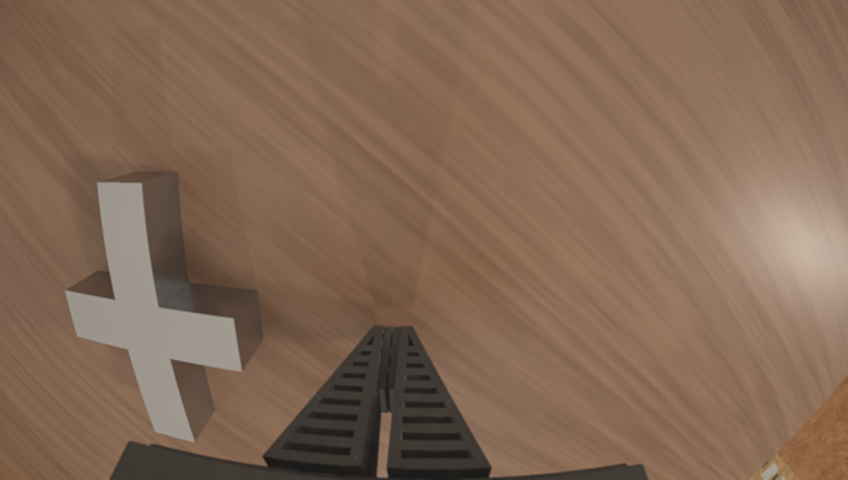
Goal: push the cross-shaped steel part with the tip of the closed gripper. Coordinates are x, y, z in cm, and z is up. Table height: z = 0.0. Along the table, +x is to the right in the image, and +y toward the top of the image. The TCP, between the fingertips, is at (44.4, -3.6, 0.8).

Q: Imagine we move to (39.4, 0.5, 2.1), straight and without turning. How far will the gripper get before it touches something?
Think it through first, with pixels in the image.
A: Path of the gripper's tip: (393, 339) to (208, 228)
Height above the table: 0.8 cm to 2.1 cm
Nothing is in the way.
Answer: All the way
